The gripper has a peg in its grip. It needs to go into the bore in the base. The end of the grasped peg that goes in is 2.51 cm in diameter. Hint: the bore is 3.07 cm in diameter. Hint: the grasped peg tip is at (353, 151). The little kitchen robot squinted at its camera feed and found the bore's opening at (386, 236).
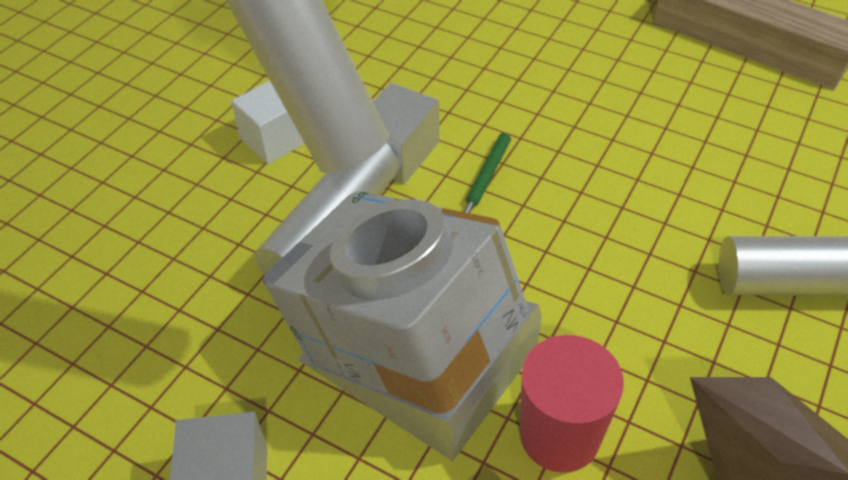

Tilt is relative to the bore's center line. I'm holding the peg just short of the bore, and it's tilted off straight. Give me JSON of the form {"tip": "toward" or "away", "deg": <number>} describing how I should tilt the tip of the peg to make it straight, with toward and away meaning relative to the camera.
{"tip": "away", "deg": 9}
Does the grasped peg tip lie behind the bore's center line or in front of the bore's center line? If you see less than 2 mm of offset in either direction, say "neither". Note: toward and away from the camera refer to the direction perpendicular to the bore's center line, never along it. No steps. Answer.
in front
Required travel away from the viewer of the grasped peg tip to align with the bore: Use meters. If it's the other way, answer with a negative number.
0.0062
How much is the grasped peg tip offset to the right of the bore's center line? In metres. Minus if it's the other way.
0.0015
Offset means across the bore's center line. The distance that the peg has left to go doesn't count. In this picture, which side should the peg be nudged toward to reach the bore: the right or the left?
It should be nudged toward the left.
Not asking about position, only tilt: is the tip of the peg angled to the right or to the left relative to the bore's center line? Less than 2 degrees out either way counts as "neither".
right
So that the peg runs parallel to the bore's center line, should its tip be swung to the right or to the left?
left
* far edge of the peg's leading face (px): (349, 140)
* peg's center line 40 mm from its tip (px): (294, 38)
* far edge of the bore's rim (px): (376, 214)
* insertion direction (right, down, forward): [0.30, 0.76, 0.57]
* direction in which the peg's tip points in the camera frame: [0.40, 0.80, 0.44]
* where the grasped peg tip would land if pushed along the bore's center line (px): (394, 243)
